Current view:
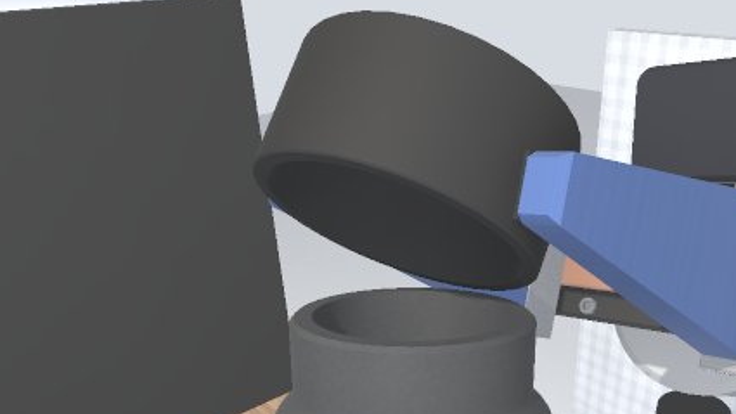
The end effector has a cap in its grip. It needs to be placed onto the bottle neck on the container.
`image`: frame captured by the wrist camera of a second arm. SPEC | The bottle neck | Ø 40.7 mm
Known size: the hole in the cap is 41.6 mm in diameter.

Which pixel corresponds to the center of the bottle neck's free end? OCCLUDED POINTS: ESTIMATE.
x=413, y=312

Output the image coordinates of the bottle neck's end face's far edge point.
x=411, y=287

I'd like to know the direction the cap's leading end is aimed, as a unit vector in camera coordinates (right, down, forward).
[-0.33, 0.93, -0.14]

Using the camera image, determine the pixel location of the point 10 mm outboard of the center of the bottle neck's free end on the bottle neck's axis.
x=412, y=252

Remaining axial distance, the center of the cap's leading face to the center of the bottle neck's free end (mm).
13.9 mm

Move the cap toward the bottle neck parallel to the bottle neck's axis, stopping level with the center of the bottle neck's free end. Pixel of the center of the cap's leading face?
x=396, y=318

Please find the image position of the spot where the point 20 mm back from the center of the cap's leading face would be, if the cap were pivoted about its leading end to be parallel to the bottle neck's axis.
x=393, y=93

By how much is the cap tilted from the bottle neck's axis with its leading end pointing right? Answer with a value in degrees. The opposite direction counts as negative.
-20

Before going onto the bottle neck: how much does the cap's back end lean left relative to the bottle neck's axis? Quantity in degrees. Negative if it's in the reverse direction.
-20

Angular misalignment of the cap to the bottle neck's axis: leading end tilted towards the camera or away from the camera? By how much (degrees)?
towards, 26°
